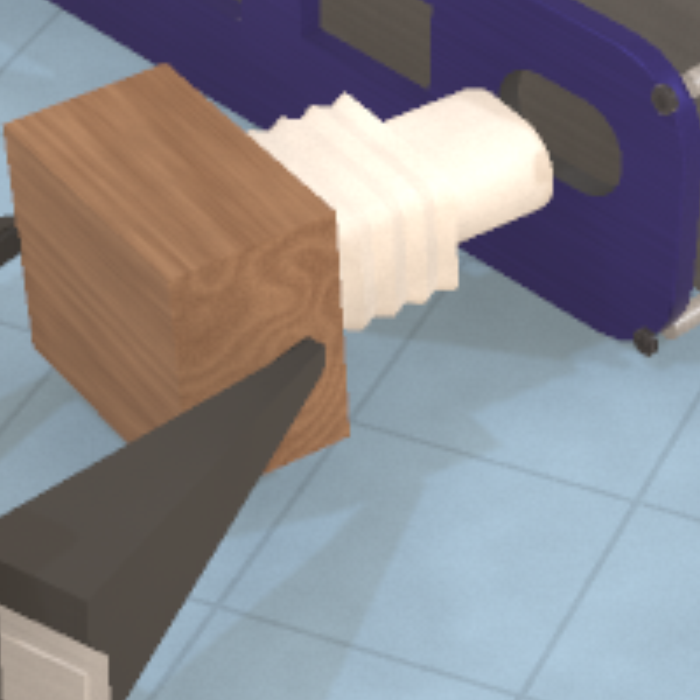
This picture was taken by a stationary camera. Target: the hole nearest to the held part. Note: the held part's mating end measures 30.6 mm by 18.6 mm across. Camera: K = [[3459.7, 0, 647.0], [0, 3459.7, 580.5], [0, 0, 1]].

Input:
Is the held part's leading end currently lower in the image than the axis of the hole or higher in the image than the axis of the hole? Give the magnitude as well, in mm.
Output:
higher, 2.4 mm

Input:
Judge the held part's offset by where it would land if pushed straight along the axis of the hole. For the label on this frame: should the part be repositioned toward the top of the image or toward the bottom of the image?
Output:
Bottom

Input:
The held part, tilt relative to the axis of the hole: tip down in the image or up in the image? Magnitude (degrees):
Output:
down, 6 deg

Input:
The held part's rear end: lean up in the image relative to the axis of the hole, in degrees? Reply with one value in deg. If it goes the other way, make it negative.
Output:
+6

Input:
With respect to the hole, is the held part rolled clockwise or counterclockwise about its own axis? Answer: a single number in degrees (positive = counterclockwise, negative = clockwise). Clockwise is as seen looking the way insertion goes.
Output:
+1

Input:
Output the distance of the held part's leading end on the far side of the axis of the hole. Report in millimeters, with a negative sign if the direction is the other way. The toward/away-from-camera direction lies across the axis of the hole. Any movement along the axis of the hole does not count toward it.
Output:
+5.3

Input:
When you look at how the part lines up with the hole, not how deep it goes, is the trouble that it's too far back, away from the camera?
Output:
Yes

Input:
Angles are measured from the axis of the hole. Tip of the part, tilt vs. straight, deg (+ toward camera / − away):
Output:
10°

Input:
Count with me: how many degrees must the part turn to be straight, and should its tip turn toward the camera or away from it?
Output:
10 degrees, away from the camera.

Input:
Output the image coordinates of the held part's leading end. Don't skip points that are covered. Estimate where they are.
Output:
(509, 145)

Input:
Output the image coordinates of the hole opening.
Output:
(559, 133)

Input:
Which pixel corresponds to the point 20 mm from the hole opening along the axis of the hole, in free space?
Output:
(486, 172)

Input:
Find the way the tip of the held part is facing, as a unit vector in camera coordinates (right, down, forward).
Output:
[0.80, -0.39, 0.45]

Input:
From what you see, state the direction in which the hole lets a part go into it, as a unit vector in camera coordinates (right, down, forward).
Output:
[0.67, -0.45, 0.59]

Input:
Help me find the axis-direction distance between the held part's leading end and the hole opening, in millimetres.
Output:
8.0 mm

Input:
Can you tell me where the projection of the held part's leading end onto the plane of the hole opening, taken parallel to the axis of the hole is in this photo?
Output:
(538, 130)
